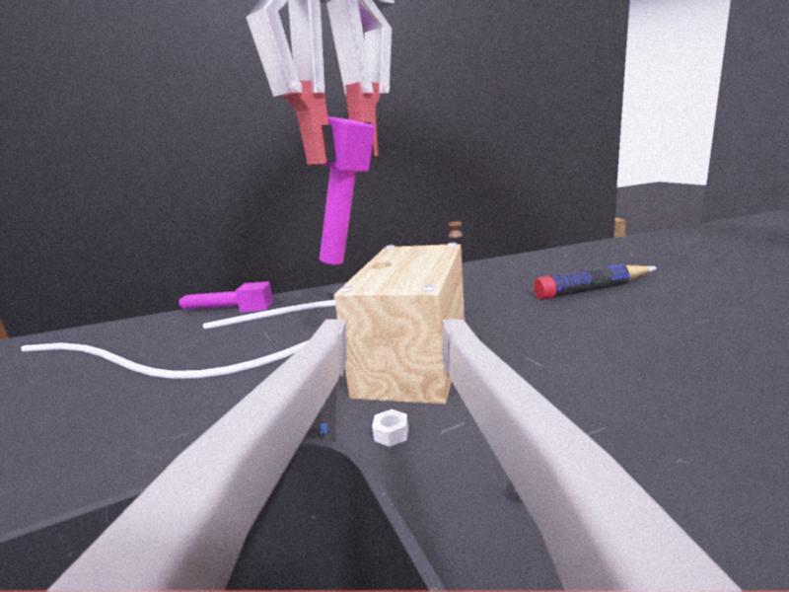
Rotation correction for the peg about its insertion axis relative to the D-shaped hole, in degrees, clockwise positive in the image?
-28
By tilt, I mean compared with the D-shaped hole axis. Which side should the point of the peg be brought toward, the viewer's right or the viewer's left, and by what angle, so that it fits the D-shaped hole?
The viewer's right, 15°
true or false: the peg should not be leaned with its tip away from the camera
true
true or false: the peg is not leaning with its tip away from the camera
false
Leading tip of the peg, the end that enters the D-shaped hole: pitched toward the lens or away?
Away
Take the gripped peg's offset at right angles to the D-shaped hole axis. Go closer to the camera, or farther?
Closer.
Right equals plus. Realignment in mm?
30.8 mm
